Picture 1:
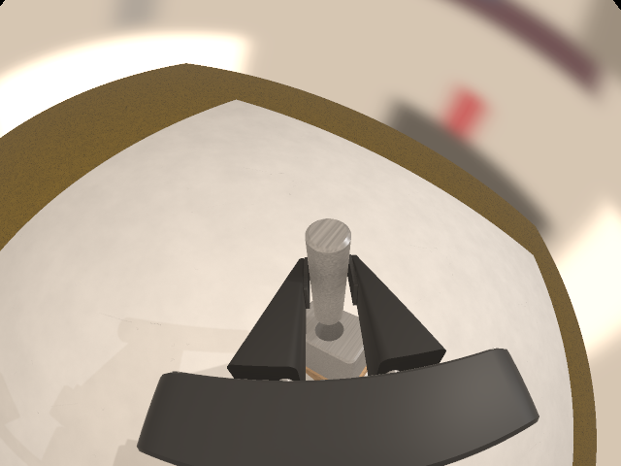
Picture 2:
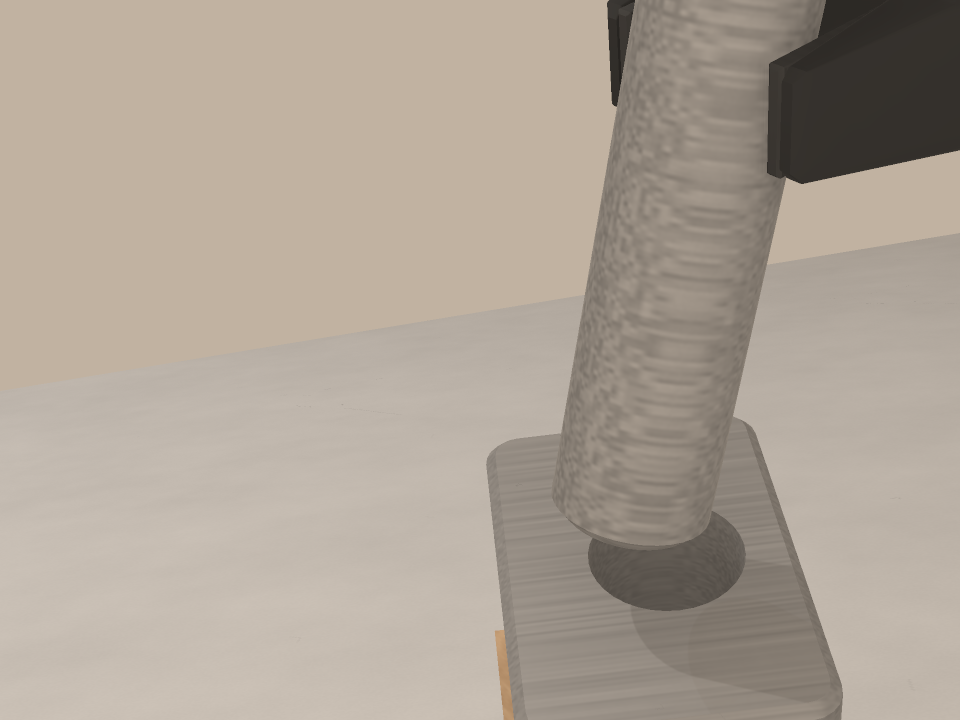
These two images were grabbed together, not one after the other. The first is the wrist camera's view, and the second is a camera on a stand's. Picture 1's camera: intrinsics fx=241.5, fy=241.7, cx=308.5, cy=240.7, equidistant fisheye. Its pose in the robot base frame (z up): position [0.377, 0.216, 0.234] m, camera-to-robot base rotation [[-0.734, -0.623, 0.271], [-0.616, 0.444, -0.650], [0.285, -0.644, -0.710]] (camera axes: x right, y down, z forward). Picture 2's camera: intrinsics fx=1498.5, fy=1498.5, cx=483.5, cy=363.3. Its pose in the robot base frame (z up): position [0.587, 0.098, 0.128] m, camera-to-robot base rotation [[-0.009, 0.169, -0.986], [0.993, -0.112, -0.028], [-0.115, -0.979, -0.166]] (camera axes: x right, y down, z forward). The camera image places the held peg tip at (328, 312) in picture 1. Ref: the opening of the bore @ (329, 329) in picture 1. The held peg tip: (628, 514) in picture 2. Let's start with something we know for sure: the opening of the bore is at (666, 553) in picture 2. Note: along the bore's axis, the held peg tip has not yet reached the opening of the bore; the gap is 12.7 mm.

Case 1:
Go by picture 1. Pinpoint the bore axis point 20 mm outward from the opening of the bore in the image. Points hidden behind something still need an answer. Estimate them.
(328, 313)
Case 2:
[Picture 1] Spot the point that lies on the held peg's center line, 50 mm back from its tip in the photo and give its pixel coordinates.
(328, 280)
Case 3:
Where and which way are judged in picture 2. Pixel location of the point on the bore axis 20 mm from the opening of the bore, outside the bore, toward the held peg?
(663, 451)
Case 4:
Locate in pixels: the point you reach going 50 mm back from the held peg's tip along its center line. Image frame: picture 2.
(693, 180)
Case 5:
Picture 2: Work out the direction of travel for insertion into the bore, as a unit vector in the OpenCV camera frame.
[0.09, 0.80, 0.59]
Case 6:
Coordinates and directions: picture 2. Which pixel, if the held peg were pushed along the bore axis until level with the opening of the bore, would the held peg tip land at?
(631, 578)
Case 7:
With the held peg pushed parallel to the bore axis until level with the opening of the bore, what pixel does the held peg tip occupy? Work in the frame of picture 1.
(329, 322)
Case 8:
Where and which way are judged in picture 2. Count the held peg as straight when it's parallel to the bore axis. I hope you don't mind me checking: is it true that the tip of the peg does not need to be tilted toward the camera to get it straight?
Yes
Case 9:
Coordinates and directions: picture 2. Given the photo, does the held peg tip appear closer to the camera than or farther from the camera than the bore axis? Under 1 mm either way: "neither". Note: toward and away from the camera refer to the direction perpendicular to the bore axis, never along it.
Closer
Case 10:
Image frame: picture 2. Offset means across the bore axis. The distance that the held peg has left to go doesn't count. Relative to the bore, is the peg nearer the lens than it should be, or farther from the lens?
Nearer
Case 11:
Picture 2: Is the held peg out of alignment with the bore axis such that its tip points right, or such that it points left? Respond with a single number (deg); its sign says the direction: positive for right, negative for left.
-12
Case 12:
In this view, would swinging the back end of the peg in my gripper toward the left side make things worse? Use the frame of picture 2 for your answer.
No
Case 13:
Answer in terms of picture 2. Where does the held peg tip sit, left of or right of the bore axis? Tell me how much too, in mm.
Left, 5.3 mm
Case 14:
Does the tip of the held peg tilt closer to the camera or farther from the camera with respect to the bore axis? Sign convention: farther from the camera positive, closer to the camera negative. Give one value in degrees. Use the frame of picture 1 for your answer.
18
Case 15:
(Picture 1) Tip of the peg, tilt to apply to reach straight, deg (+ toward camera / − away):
18°
